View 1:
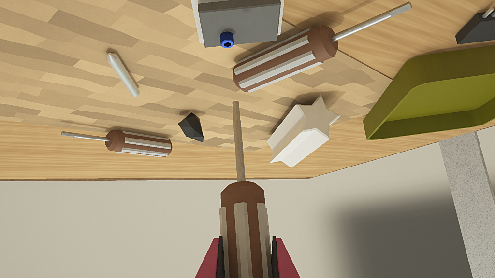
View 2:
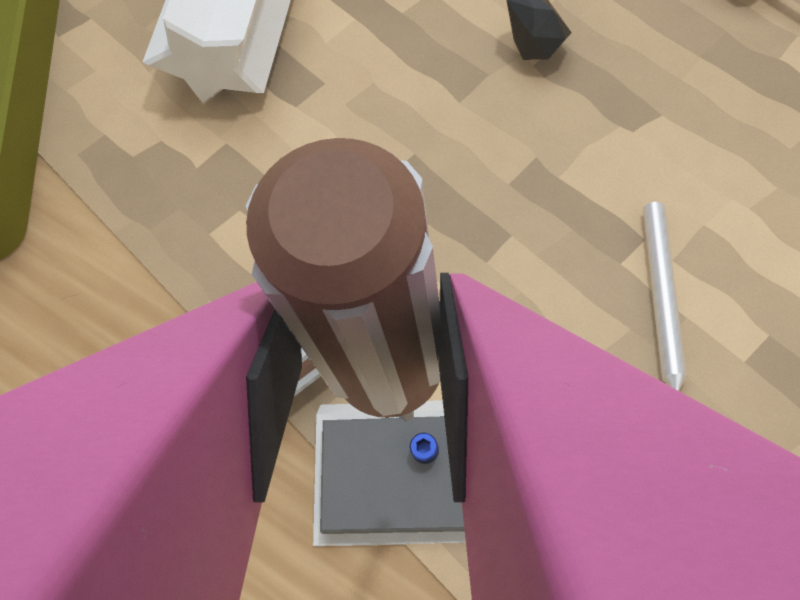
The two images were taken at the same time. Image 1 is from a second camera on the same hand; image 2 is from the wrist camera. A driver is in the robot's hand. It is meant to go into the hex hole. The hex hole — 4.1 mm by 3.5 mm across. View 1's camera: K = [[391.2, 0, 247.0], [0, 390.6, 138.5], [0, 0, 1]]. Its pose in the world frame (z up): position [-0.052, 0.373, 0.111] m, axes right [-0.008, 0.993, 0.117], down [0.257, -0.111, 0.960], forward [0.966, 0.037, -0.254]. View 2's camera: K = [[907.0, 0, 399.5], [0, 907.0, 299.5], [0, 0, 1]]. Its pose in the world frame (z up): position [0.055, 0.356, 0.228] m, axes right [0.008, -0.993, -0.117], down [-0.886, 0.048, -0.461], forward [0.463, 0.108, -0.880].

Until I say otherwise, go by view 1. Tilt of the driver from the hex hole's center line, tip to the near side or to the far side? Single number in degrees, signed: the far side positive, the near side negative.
2

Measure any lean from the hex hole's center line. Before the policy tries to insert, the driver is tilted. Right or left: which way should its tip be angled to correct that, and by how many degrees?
Left, 2 degrees

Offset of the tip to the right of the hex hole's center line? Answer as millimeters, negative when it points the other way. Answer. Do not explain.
1
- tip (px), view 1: (235, 102)
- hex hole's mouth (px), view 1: (227, 44)
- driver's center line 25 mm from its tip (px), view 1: (239, 150)
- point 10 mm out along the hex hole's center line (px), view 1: (229, 61)
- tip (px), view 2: (406, 413)
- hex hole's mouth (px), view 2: (423, 446)
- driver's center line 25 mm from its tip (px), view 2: (397, 388)
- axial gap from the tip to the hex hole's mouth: 33 mm
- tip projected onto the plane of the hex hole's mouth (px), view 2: (421, 444)
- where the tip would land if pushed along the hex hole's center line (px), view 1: (228, 45)

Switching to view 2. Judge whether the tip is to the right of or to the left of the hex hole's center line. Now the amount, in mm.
1 mm left

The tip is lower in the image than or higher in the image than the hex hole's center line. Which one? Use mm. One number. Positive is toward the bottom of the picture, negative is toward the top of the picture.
0
